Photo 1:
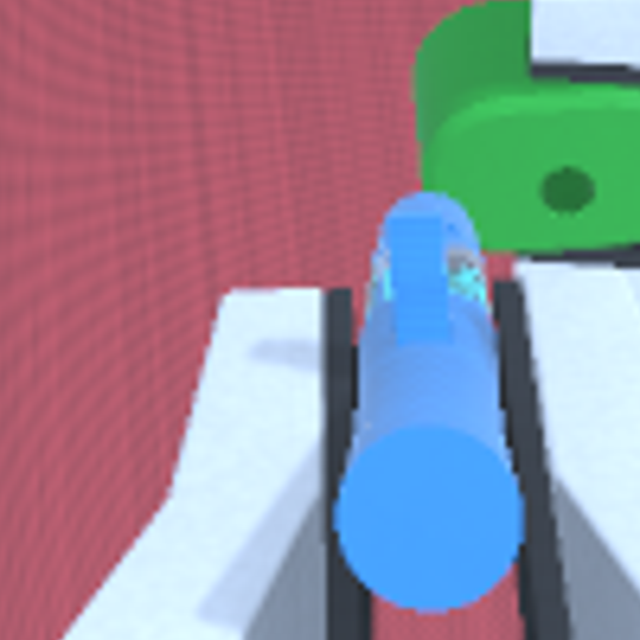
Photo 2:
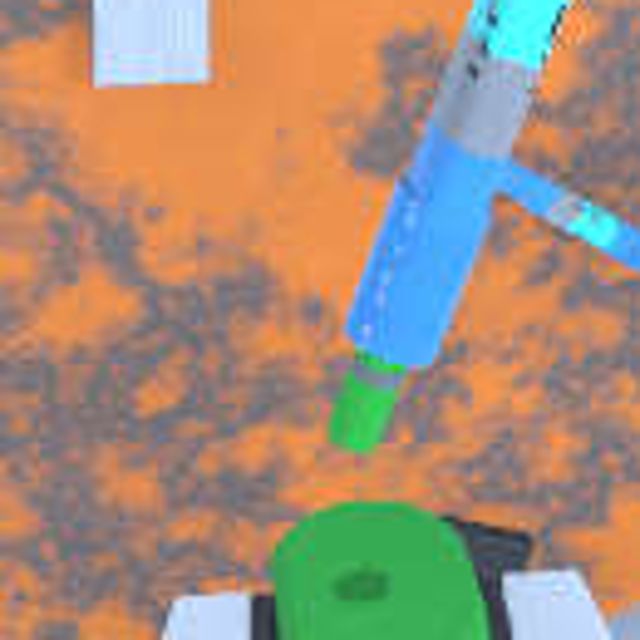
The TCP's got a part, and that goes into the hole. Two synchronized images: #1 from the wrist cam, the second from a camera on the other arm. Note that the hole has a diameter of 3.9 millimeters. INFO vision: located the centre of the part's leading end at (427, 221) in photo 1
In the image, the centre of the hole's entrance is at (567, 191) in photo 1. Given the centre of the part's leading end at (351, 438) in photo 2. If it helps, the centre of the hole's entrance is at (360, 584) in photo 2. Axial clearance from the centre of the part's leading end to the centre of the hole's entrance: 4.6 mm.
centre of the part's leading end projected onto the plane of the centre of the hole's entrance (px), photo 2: (355, 493)
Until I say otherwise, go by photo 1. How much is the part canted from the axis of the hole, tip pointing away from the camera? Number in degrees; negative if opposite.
23
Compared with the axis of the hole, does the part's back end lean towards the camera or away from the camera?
towards
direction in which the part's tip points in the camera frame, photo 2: [-0.29, 0.87, 0.40]
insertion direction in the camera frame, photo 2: [0.10, 0.88, 0.46]
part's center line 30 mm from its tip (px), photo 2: (505, 42)
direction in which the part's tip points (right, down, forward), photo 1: [0.07, 0.00, 1.00]
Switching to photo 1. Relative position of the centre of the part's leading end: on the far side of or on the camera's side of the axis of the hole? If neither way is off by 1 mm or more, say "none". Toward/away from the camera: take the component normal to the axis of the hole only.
camera's side
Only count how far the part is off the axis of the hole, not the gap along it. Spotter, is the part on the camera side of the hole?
Yes
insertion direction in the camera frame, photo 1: [0.02, -0.38, 0.92]
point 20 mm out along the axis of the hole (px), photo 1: (596, 352)
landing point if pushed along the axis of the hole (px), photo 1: (424, 187)
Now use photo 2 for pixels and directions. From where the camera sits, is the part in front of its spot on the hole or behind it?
behind
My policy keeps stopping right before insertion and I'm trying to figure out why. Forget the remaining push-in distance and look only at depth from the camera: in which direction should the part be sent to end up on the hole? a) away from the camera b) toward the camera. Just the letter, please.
b
